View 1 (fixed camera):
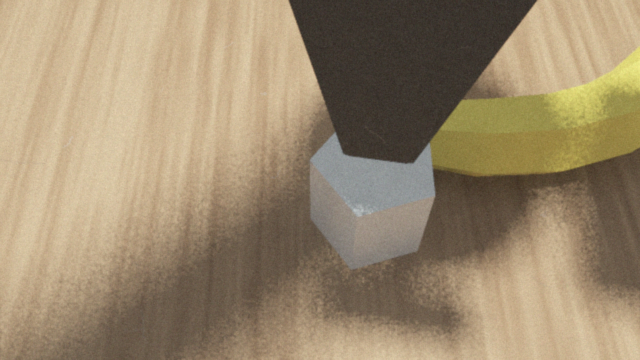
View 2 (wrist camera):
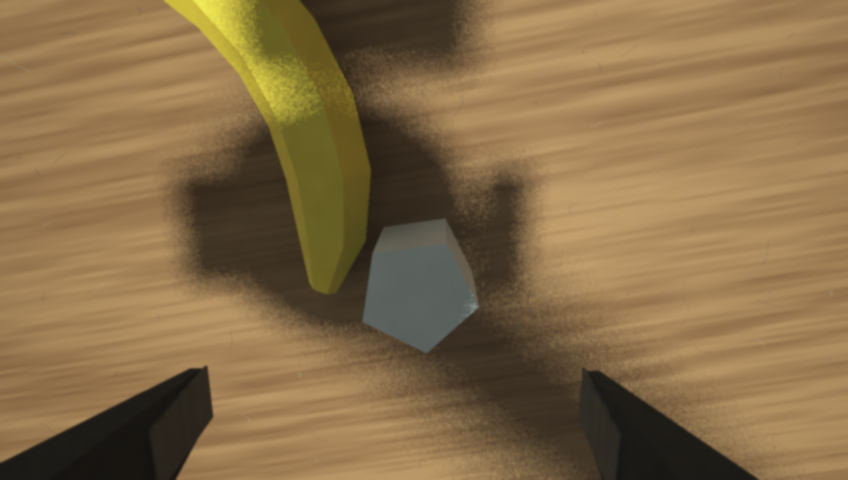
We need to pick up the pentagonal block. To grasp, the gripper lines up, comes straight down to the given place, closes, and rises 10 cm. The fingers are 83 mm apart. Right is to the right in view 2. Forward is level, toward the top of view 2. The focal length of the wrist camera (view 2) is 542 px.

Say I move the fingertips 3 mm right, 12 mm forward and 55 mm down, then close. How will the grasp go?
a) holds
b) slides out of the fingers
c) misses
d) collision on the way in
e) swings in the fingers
c
